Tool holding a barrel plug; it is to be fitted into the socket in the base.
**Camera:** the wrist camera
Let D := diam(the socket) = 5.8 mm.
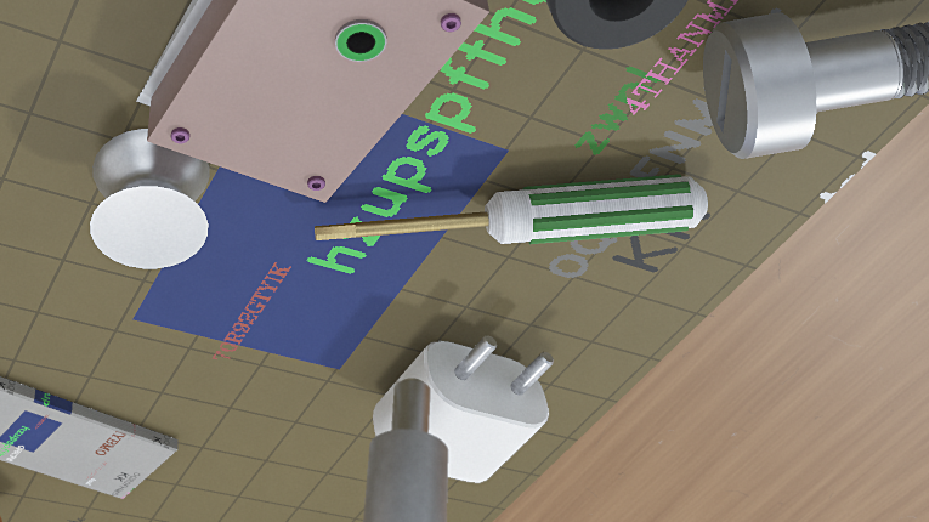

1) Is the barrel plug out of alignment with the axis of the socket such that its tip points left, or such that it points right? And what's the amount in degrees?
7° right
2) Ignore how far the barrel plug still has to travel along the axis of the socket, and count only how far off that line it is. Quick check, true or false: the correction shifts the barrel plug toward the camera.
False
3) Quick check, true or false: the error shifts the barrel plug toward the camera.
True
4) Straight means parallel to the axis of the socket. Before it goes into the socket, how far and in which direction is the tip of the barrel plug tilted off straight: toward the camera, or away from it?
2° away from the camera
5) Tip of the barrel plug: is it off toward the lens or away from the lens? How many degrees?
Away from the lens, 2°
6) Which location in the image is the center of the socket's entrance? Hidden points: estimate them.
(361,42)
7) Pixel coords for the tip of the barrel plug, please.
(412,385)
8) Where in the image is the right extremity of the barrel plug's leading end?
(425,385)
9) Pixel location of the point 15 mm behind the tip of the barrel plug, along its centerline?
(407,474)
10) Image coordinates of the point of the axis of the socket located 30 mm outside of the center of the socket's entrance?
(369,153)
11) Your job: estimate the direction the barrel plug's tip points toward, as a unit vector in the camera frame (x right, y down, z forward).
[0.10, -0.73, 0.68]
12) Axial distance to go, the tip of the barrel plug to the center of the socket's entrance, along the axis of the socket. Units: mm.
79 mm
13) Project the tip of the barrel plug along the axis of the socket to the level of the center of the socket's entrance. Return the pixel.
(379,36)
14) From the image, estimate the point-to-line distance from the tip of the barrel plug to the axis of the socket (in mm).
4
